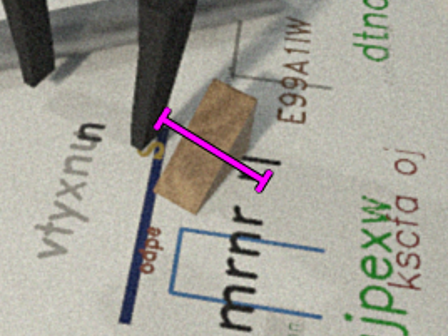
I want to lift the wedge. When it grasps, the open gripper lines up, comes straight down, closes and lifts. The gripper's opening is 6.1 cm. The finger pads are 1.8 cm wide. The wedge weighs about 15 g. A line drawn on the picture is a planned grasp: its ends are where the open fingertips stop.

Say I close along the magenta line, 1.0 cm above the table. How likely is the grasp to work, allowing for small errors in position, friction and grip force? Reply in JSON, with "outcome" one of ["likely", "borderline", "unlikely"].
{"outcome": "likely"}
